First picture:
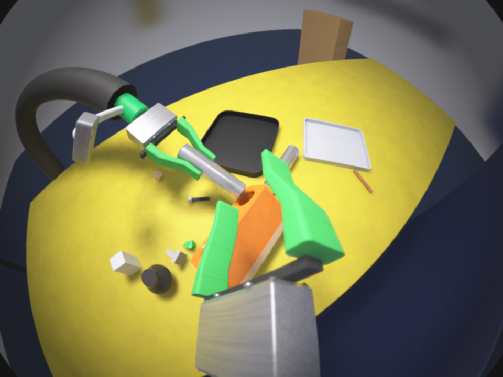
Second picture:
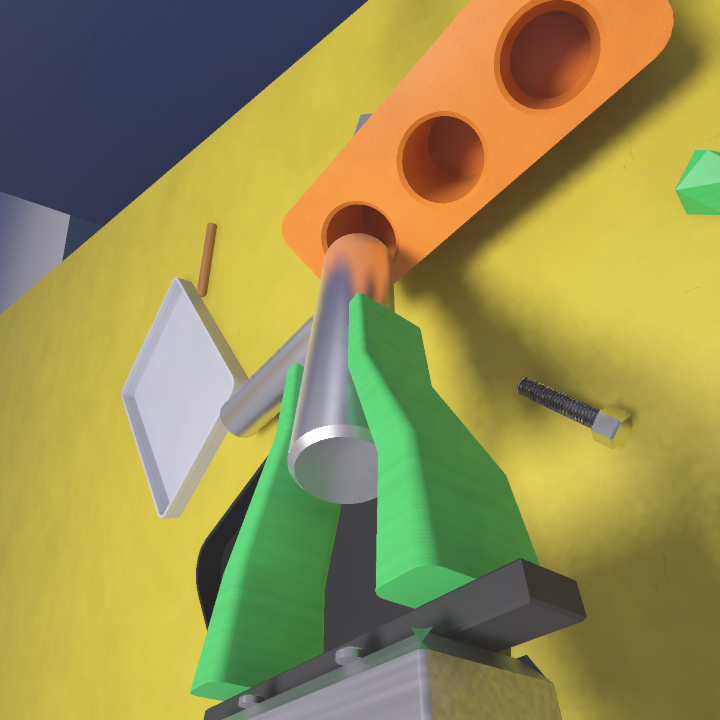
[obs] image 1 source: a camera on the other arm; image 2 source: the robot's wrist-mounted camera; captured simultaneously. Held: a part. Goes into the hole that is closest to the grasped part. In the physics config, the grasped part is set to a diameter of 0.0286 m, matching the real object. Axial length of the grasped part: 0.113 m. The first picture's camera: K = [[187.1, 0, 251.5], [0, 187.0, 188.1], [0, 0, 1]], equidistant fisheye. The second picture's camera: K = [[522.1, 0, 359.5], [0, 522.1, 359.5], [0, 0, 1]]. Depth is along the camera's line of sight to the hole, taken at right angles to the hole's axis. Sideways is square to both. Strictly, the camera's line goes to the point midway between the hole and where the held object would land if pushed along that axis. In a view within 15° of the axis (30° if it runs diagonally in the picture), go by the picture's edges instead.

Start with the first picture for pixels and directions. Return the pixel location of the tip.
(241,192)

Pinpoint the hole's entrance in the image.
(245,197)

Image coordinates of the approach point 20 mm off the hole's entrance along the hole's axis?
(237,188)

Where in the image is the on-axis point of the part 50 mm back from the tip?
(214,174)

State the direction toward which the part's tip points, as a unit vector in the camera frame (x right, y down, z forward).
[0.80, 0.57, 0.18]

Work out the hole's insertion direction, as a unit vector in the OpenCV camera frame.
[0.62, 0.69, 0.38]

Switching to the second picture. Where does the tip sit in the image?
(358,263)

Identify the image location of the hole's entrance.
(359,242)

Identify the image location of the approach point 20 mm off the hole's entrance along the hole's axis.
(343,257)

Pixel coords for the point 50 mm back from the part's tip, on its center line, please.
(353,329)

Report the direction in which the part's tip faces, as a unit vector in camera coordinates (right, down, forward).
[0.03, -0.60, 0.80]

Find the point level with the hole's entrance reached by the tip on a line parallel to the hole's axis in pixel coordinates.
(364,257)

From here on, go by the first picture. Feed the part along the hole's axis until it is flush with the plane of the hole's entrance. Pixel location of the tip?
(244,196)

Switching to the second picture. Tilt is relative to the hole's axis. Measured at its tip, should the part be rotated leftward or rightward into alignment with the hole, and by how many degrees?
Rightward, 16°

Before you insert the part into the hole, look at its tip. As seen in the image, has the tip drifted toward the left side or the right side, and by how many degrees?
The left side, 16 degrees

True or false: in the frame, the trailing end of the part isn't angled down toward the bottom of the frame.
False

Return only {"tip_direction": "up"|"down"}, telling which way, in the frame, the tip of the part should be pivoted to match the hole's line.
{"tip_direction": "down"}

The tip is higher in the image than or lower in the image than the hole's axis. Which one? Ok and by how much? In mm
lower, 6.4 mm

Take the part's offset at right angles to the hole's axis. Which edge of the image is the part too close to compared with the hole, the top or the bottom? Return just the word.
bottom

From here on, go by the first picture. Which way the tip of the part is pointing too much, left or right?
It points too much to the right.
